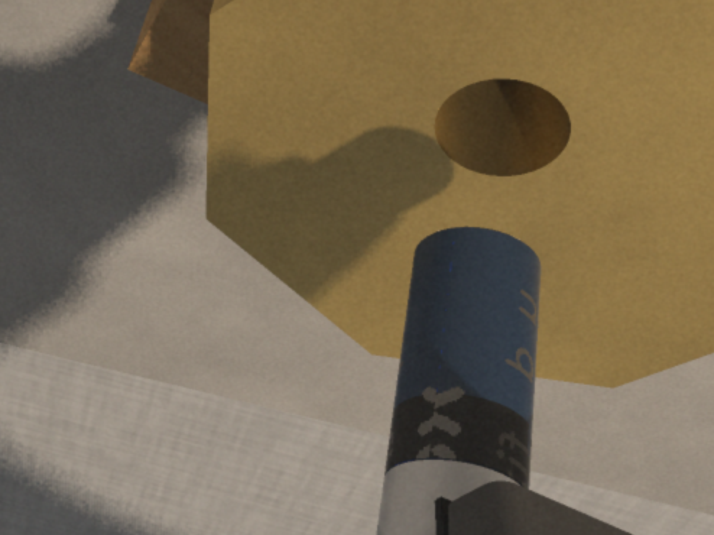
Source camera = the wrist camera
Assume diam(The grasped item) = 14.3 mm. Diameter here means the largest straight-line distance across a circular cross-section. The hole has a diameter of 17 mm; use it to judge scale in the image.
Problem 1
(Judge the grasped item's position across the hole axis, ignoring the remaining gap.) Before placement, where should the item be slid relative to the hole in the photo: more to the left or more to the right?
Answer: It should be slid more to the right.
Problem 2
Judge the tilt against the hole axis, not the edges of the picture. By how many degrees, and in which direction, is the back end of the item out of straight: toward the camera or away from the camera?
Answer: 8°, away from the camera
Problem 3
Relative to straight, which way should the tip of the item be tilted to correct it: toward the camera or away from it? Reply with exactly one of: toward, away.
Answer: away
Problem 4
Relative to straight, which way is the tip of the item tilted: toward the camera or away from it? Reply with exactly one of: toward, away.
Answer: toward
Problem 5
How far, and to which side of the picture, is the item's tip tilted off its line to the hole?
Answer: 4° to the right
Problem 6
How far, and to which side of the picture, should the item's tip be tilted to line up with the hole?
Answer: 4° to the left
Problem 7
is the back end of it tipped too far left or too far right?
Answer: left
